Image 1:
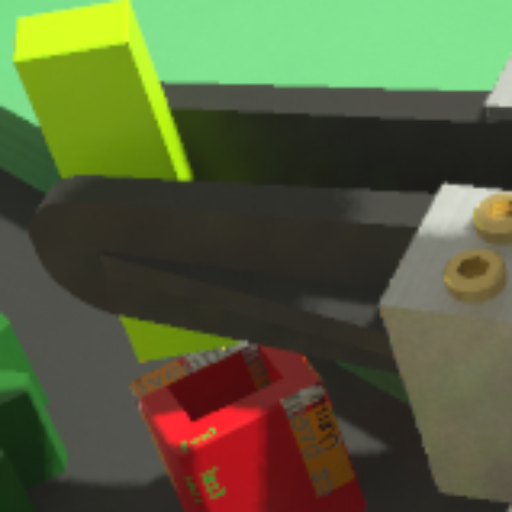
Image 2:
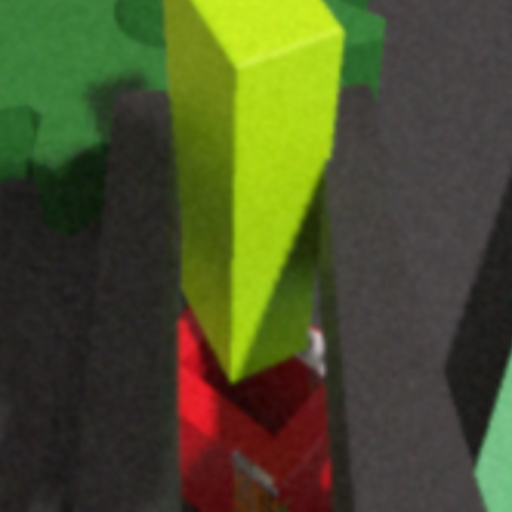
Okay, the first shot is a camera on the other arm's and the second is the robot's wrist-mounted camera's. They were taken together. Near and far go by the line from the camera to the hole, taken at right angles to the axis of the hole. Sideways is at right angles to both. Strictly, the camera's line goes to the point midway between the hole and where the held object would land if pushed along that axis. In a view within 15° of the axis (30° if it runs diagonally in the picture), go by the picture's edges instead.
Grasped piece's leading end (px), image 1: (190, 333)
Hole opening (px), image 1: (224, 381)
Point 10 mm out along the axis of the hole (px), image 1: (198, 317)
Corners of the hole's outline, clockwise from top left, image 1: (165, 385), (255, 341), (283, 378), (192, 423)
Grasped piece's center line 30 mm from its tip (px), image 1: (103, 110)
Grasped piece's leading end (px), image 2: (241, 314)
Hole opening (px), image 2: (252, 370)
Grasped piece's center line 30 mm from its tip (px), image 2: (247, 90)
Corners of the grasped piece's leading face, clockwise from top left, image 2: (177, 280), (250, 251), (307, 349), (231, 383)
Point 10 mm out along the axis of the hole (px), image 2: (251, 315)
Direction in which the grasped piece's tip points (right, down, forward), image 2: [-0.02, 0.64, 0.77]
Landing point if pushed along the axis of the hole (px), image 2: (242, 359)
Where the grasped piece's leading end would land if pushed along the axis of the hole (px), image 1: (212, 386)
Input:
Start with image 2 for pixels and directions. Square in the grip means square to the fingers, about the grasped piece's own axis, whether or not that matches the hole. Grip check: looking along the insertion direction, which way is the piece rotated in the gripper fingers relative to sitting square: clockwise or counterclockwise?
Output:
Counterclockwise
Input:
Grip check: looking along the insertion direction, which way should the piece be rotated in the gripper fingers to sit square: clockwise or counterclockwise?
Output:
Clockwise
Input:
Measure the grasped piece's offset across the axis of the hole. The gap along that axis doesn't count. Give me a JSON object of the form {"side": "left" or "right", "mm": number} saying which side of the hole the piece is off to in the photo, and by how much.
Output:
{"side": "left", "mm": 0.9}
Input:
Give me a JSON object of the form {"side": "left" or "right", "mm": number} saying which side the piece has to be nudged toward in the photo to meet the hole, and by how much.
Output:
{"side": "right", "mm": 0.9}
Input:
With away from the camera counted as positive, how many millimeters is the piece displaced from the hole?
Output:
1.1 mm
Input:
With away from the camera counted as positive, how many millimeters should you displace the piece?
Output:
-1.1 mm
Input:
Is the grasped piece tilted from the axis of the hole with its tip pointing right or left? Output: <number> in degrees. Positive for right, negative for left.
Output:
-2
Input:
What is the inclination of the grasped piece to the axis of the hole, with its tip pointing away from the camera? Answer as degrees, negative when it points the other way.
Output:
-1
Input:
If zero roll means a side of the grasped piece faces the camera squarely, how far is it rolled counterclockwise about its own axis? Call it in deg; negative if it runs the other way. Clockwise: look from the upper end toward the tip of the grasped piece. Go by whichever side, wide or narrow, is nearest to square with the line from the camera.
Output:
28
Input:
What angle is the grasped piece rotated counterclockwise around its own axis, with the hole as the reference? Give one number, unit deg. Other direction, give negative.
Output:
-24
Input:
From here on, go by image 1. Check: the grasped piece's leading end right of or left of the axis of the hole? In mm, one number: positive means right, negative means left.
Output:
-1.5
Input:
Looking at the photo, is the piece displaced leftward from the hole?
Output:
Yes
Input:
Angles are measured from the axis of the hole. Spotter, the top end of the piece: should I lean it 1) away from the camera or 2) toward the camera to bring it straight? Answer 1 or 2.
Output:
2
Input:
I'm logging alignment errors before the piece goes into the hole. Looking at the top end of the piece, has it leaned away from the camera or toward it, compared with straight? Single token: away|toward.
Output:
away
